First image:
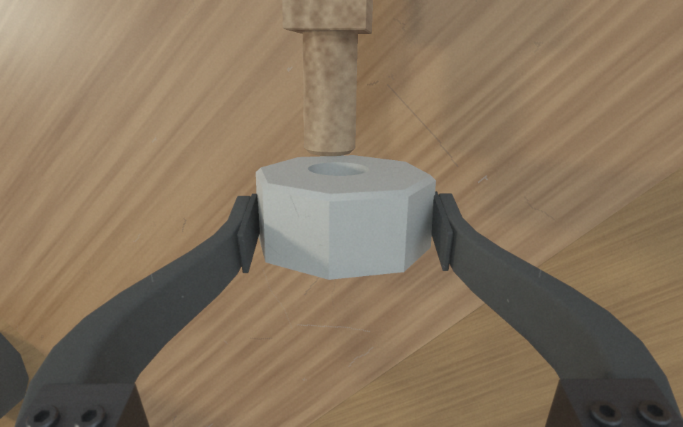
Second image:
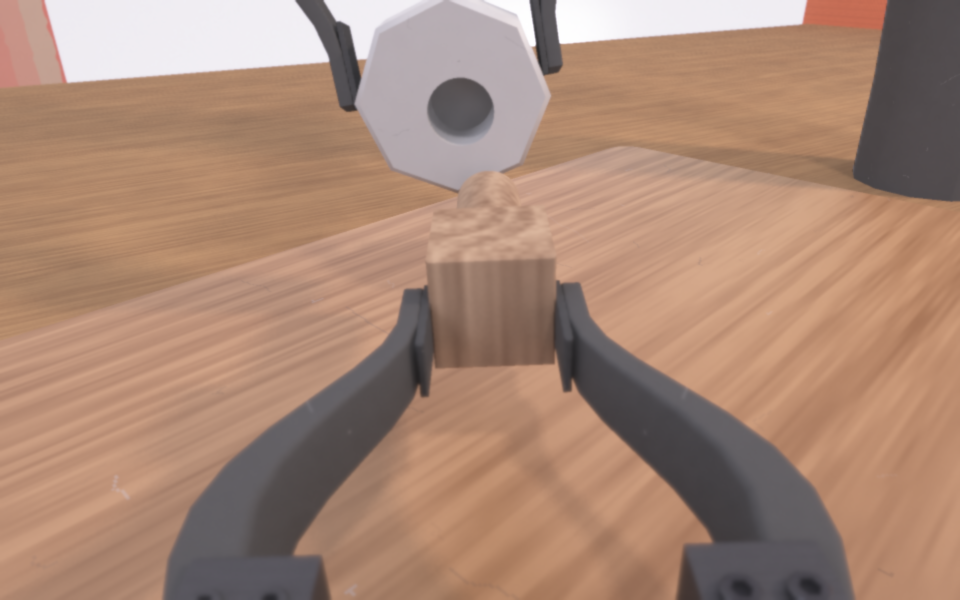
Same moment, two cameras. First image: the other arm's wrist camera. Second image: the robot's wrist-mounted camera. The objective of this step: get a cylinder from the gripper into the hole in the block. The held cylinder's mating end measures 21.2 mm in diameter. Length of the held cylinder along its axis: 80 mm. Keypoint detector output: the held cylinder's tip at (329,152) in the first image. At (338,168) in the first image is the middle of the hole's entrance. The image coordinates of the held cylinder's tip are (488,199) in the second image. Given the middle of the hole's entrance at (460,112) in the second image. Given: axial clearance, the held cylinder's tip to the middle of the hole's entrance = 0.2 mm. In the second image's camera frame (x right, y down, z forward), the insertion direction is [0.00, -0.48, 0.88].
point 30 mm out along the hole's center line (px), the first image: (339,80)
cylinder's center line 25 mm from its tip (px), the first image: (329,89)
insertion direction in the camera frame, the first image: [-0.01, 0.95, 0.31]
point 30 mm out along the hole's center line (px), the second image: (458,137)
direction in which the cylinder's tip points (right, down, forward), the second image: [0.00, -0.48, 0.88]
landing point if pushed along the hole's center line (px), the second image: (488,198)
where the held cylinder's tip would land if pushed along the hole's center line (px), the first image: (329,152)
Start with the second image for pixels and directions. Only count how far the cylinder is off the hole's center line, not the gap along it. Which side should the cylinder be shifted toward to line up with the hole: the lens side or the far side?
the lens side
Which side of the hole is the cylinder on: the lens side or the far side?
the far side
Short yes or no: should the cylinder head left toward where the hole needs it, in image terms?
Yes
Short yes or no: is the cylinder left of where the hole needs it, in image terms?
No
